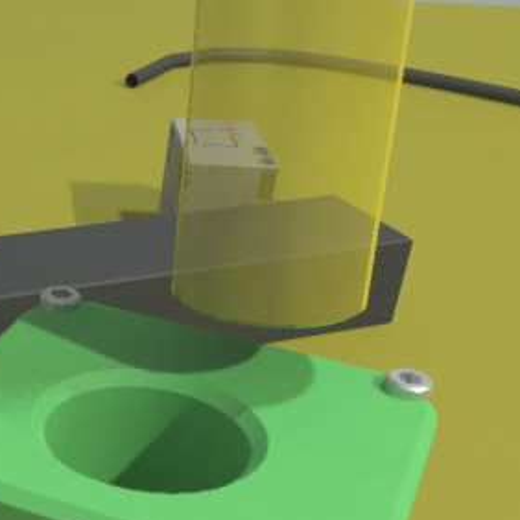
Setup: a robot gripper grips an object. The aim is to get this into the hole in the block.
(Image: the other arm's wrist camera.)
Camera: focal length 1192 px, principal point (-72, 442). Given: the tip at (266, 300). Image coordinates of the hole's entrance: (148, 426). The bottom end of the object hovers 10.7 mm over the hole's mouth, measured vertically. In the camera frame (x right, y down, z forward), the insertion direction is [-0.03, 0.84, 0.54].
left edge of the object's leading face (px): (180, 294)
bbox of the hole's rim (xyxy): [45, 375, 253, 484]
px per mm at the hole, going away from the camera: 3.6
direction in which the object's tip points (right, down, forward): [0.00, 0.91, 0.41]
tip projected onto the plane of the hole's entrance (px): (254, 362)
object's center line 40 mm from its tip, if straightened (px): (320, 30)

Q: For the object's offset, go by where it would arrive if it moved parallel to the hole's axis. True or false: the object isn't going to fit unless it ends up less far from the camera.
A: True

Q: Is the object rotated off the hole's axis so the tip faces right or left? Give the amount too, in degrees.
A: right, 3.8 degrees

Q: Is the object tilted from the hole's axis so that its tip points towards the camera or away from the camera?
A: towards

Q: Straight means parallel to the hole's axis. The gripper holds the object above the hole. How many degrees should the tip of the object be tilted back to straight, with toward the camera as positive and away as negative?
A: -7.6°
